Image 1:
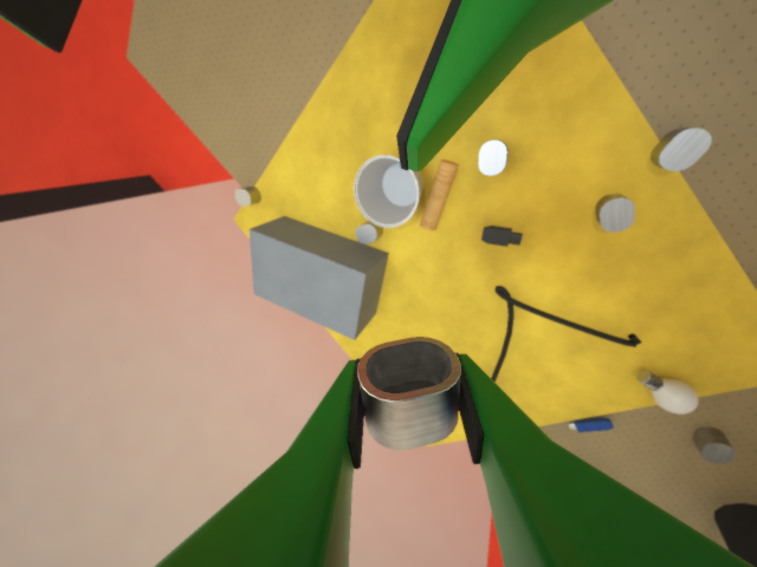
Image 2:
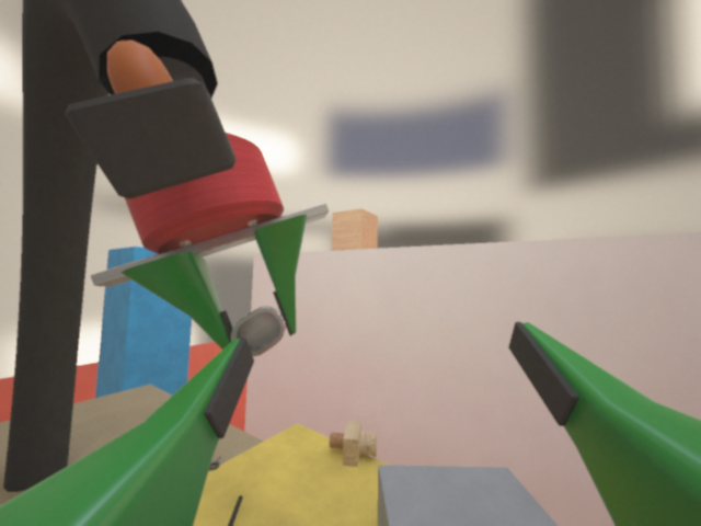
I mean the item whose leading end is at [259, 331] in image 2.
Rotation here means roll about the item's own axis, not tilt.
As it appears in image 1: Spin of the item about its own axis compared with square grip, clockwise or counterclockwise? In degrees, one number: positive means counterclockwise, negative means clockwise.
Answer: 12

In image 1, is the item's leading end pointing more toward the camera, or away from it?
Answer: Toward

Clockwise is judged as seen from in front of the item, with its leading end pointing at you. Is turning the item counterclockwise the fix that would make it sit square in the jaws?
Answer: No

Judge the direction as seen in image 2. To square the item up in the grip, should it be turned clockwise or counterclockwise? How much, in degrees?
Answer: Clockwise, 12 degrees

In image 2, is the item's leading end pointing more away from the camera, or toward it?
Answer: Toward

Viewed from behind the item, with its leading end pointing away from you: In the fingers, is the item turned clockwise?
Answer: Yes
